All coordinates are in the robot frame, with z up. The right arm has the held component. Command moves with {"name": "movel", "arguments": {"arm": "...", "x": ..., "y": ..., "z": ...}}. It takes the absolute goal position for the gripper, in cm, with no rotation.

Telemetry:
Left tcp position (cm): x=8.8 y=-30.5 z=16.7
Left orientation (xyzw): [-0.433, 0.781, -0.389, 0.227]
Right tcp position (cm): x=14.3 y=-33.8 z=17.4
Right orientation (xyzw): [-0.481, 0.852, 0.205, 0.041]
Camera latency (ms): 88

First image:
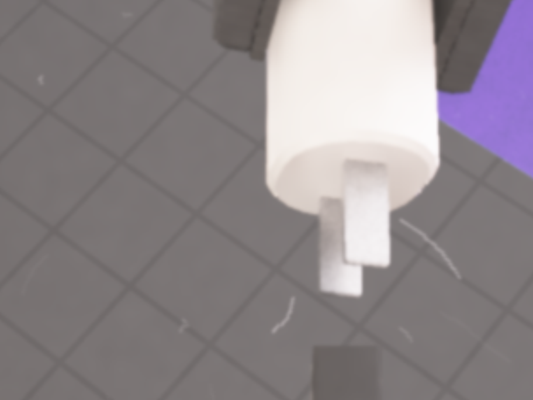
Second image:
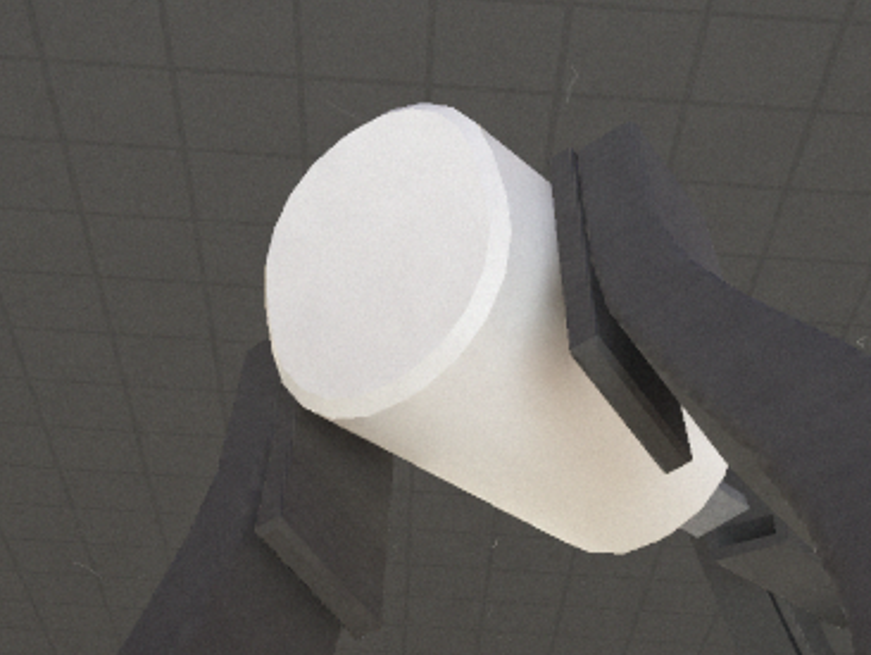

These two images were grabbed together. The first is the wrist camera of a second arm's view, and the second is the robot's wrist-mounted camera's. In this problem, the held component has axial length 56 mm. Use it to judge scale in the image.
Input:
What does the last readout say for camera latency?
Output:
88 ms

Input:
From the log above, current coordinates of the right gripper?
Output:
x=14.3 y=-33.8 z=17.4
